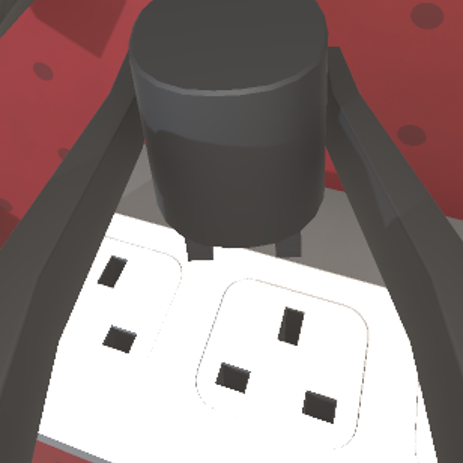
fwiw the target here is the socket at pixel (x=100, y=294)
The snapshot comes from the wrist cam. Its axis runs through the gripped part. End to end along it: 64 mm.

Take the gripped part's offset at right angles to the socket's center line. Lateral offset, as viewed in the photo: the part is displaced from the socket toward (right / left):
Right
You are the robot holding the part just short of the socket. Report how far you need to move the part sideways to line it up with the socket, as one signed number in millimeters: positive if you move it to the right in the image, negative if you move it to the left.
-41.1 mm
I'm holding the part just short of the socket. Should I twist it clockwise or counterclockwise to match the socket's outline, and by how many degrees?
Clockwise, 18 degrees.
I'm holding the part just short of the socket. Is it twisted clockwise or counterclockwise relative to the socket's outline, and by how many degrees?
Counterclockwise, 18 degrees.
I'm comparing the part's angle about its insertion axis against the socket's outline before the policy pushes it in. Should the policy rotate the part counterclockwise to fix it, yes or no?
No.
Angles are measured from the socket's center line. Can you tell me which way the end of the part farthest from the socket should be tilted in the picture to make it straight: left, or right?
Right
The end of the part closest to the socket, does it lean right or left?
It leans right.
